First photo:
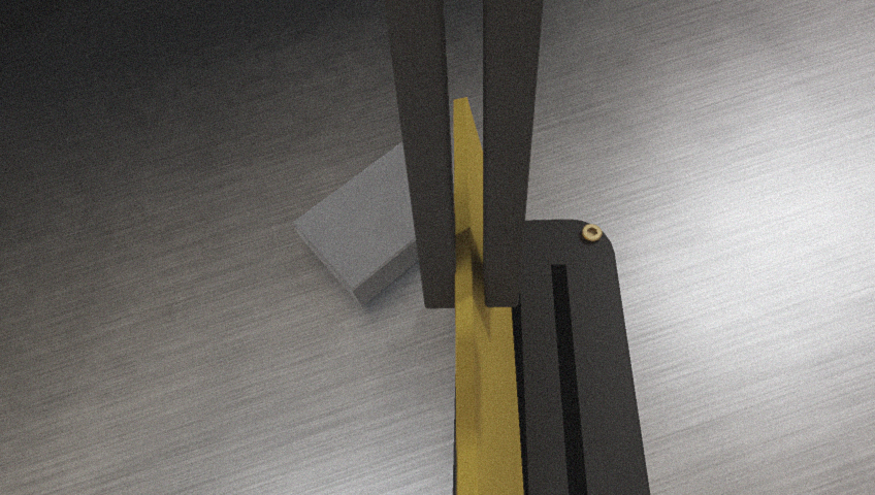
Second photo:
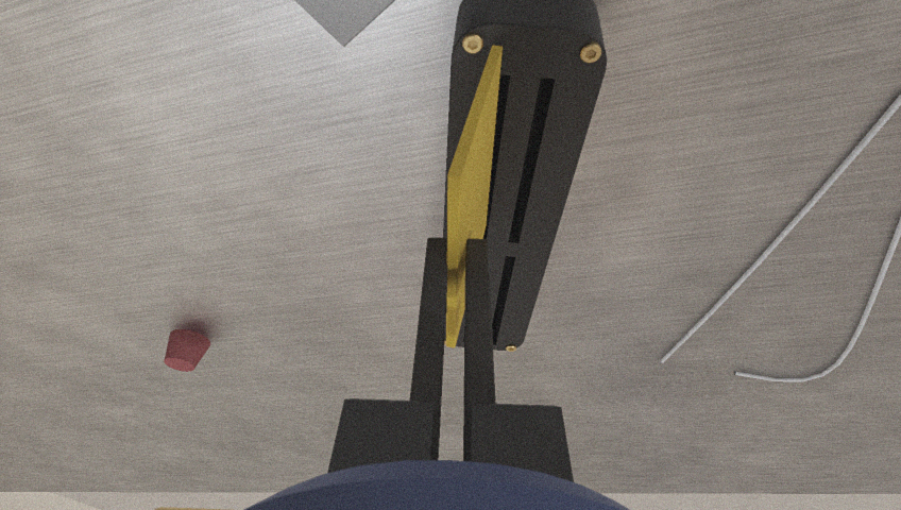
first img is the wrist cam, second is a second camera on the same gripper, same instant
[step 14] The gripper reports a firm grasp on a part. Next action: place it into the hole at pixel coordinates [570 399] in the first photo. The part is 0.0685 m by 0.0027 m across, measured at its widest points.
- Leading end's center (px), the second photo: x=488, y=149
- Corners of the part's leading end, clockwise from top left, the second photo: x=492, y=45, x=502, y=47, x=486, y=225, x=478, y=223
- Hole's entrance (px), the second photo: x=528, y=173
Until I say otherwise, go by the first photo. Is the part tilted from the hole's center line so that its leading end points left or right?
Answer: Right
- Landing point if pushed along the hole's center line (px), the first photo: x=508, y=357
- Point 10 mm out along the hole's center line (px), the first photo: x=575, y=388
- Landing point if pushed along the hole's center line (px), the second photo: x=488, y=146
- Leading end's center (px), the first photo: x=508, y=355
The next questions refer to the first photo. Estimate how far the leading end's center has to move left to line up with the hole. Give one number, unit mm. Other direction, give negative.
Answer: -15.7
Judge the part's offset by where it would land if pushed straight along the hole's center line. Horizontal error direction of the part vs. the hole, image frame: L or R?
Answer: L
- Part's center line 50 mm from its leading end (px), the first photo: x=463, y=257
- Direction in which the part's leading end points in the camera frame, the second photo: [0.22, -0.76, 0.62]
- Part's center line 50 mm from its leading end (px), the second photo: x=452, y=277
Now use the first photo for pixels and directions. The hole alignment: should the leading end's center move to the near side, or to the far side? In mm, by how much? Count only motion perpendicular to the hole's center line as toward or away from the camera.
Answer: Near side, 6.1 mm
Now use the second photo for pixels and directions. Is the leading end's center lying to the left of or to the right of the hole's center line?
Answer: Left
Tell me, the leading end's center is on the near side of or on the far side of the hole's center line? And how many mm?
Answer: Near side, 11.4 mm
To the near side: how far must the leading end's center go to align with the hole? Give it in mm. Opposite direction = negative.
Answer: -11.4
